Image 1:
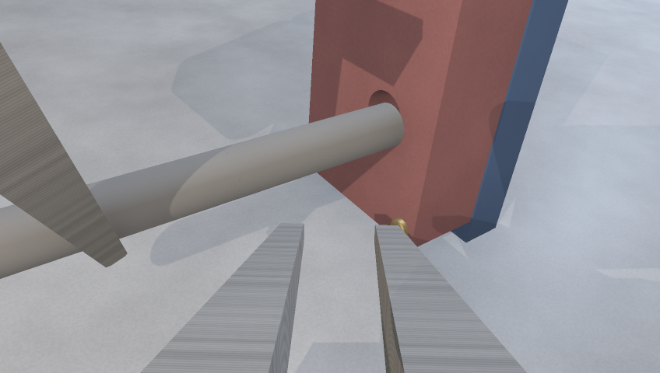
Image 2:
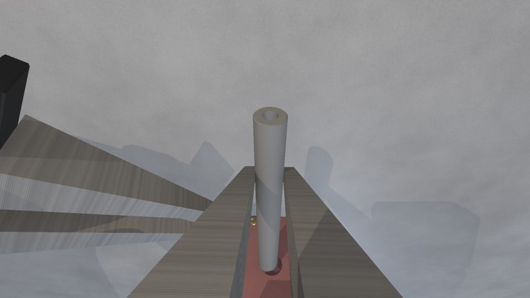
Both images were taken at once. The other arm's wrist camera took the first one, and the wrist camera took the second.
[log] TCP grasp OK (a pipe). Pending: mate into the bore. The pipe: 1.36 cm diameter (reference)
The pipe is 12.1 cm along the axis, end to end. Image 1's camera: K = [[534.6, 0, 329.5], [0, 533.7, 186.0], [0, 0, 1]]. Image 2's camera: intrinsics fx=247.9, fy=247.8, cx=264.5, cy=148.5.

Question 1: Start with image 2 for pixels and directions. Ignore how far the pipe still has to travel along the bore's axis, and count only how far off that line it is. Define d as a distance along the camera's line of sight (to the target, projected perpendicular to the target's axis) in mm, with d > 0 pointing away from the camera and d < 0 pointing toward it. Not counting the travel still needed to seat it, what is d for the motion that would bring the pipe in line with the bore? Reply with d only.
-2.1
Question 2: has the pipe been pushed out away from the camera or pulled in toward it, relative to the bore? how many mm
pushed out away from the camera, 2.1 mm
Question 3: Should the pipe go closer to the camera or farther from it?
Closer
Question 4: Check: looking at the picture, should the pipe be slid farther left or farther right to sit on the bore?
Farther right
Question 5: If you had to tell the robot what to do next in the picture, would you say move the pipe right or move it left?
I'd say move it right.
